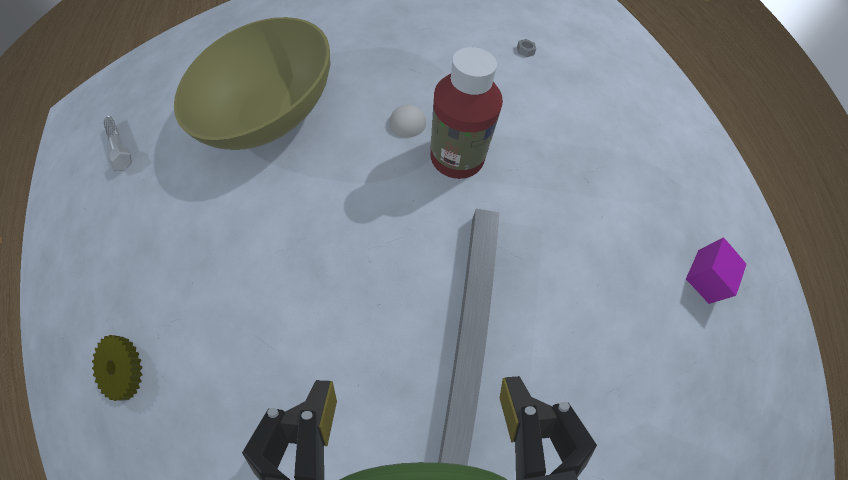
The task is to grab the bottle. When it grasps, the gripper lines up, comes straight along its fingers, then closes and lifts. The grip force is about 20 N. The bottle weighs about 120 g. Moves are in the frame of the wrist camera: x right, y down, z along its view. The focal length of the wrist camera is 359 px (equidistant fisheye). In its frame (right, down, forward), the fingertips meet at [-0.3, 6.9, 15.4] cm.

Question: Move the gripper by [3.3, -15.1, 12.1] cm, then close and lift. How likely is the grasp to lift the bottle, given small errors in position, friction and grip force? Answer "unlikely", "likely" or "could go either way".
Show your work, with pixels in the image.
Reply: Open fingertips: [413, 136] and [509, 138]
Their height above the table: 3.6 cm
Way in: clear.
The fingers overlap it by 3.6 cm from their tips.
Width at the pads: 4.8 cm
Once gripped, the pads press on it about 5° from head-on.
Weight: about 120 g
Center of mass: [463, 121]
The pads can hold that.
Answer: likely

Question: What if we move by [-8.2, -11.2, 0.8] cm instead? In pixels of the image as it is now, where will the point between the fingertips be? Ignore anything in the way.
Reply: [253, 154]

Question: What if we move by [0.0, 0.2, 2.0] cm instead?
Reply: [418, 380]

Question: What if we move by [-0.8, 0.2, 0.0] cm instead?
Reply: [399, 396]

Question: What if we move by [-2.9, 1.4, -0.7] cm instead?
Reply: [353, 423]
